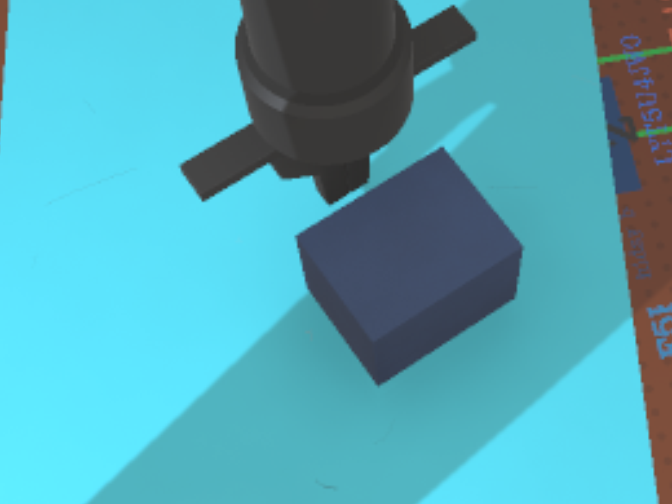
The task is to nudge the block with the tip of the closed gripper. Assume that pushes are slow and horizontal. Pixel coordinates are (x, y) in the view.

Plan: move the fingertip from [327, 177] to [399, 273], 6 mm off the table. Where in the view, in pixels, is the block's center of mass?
[409, 268]

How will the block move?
It slides along with almost no turn.
